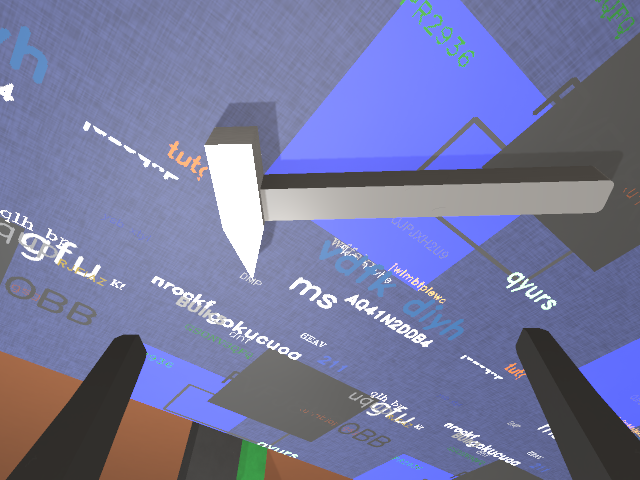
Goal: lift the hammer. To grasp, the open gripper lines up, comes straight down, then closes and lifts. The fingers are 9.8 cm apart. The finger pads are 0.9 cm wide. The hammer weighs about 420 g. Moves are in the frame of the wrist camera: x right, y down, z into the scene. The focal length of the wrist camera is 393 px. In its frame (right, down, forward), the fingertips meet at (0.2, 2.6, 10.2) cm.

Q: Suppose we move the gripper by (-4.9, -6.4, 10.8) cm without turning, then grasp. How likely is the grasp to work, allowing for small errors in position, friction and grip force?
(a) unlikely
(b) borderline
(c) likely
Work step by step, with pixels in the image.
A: Open fingertips: (142, 171) and (324, 167)
Their height above the table: 3.0 cm
Way in: clear.
Between the pads: nothing. They close 0.5 cm short of it.
Answer: a

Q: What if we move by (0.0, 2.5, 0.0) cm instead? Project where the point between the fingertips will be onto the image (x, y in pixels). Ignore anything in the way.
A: (329, 436)

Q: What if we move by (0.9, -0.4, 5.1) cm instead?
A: (348, 296)
